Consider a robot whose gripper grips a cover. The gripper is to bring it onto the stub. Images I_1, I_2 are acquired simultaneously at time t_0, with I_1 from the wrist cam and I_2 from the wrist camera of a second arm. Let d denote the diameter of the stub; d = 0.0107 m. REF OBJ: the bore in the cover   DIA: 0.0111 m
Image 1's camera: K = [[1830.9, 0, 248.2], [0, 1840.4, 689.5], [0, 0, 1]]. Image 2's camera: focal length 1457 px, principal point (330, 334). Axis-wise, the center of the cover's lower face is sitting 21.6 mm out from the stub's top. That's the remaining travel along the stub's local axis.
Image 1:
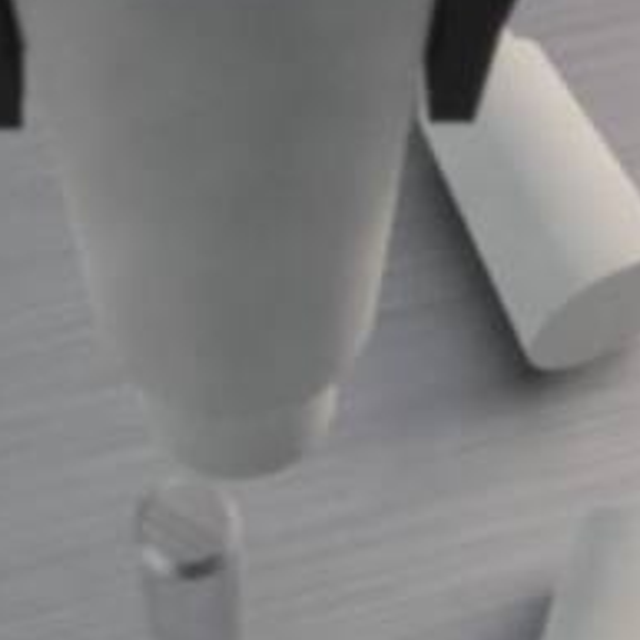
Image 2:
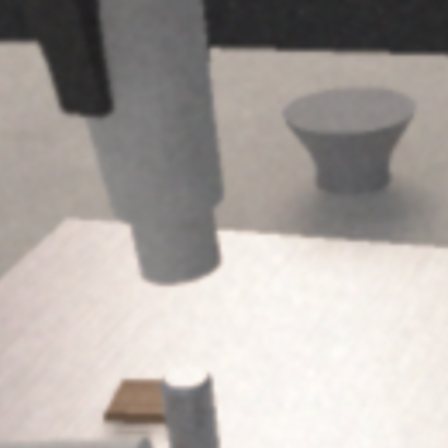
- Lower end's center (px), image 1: (237, 397)
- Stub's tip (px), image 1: (186, 523)
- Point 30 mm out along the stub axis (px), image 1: (175, 368)
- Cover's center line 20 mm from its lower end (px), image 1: (232, 249)
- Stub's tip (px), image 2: (185, 376)
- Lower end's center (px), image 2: (181, 268)
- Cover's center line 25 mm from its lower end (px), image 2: (157, 149)
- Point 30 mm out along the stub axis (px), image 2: (169, 241)
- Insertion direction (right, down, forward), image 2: [0.06, 0.88, 0.48]
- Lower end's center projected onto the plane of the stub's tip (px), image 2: (193, 363)
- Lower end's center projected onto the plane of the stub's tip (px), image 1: (238, 505)
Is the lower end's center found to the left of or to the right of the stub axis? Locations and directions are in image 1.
Right
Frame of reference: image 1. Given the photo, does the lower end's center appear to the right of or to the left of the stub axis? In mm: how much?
5.1 mm right
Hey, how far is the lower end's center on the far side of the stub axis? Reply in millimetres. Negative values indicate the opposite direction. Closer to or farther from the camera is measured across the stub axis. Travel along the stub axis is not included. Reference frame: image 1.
1.7
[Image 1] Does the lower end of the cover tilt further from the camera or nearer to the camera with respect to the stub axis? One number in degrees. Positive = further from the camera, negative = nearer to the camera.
-5
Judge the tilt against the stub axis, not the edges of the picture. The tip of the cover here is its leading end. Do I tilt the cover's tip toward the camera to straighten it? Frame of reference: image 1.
No.
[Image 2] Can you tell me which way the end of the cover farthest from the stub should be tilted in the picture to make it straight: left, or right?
Right
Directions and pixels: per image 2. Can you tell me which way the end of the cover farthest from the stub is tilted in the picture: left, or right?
Left
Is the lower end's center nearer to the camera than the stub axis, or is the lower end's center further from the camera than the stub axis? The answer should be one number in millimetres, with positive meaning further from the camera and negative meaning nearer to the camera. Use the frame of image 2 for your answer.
5.0
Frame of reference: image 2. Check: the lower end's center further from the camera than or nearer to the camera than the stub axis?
Further
